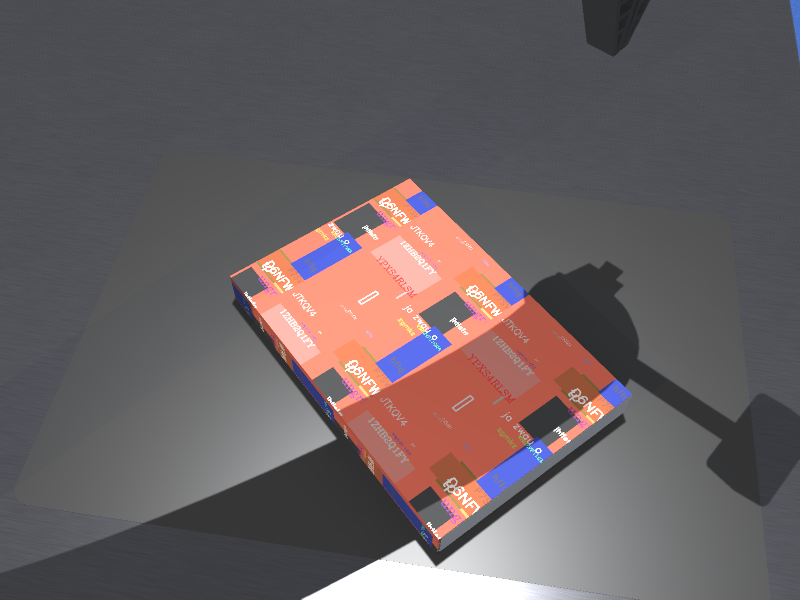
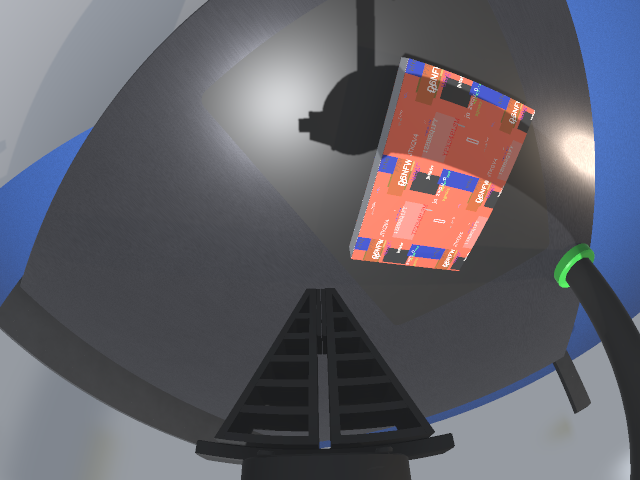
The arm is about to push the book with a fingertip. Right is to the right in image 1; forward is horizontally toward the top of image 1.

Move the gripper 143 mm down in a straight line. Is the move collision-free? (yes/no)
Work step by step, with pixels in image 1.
Path of the gripper's tip: [607, 44] to [561, 220]
Height above the table: 174 mm to 31 mm
Nothing is in the way.
Answer: yes
